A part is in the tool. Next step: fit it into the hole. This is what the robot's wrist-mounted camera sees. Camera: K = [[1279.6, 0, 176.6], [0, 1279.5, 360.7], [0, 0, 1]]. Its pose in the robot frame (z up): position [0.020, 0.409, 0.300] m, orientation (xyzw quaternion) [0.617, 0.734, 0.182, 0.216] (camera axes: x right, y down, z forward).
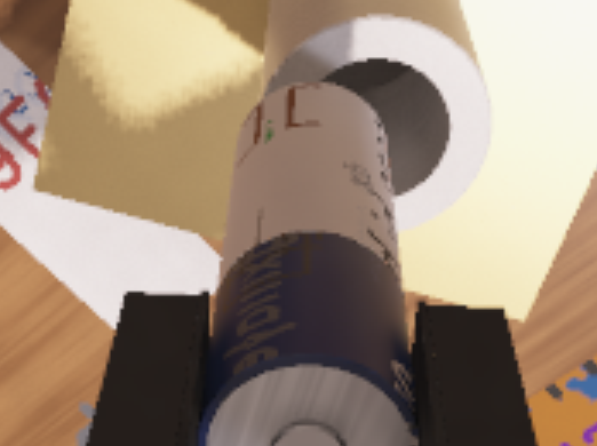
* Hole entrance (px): (373, 131)
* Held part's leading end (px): (311, 152)
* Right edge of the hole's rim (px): (450, 127)
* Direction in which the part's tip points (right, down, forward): [0.09, -0.53, 0.84]
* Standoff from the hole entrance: 6.1 mm
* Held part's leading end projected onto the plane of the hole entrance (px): (311, 135)
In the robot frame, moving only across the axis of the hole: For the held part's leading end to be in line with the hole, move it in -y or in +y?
+y
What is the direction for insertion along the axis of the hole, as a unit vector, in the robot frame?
[0.00, 0.00, -1.00]
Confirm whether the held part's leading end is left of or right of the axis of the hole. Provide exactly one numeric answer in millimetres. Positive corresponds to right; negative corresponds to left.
-8.8
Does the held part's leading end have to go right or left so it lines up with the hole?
Right
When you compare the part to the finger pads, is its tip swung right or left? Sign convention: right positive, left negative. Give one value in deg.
0
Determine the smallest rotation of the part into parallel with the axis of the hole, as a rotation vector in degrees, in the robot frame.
[0, 0, 0]
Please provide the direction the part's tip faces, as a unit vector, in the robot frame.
[0.00, 0.00, -1.00]
